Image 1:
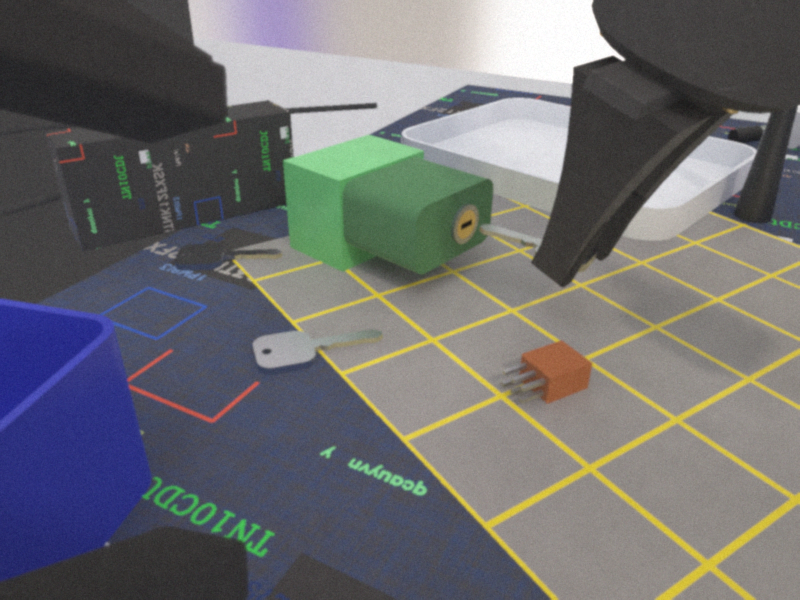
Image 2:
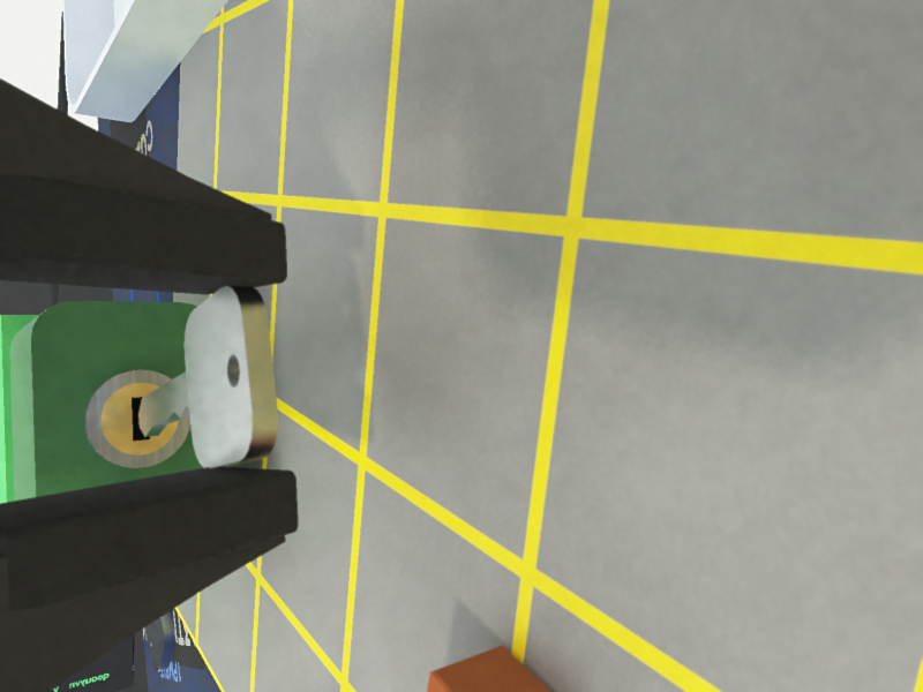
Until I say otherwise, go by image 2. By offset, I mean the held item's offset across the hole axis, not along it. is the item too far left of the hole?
yes

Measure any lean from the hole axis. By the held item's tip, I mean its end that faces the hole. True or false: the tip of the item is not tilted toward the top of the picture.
True

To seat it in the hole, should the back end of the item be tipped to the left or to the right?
left

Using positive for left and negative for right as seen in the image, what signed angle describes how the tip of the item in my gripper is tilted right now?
2°
